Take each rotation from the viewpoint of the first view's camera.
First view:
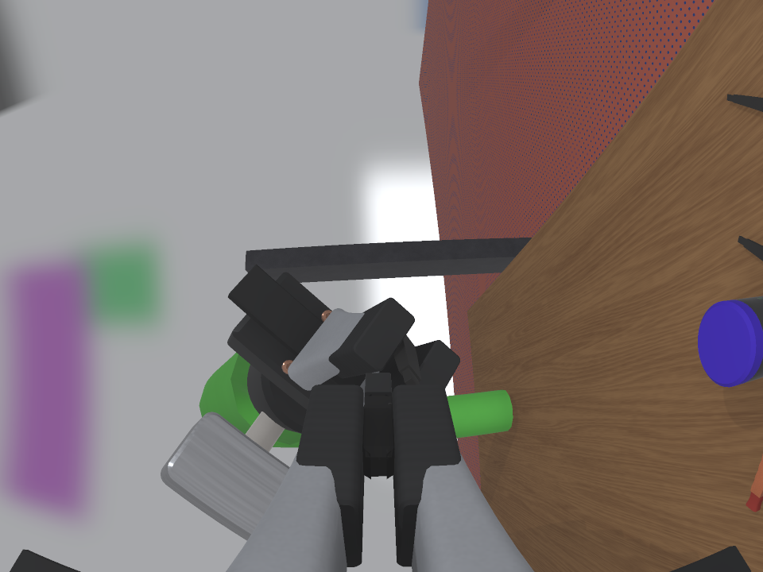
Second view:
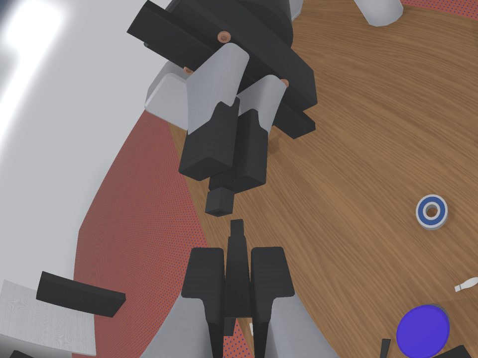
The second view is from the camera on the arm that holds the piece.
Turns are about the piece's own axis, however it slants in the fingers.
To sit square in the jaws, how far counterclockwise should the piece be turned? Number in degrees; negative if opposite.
12
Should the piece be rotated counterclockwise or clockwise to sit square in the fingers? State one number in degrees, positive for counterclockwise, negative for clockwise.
12
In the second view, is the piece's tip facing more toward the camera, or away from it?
Away
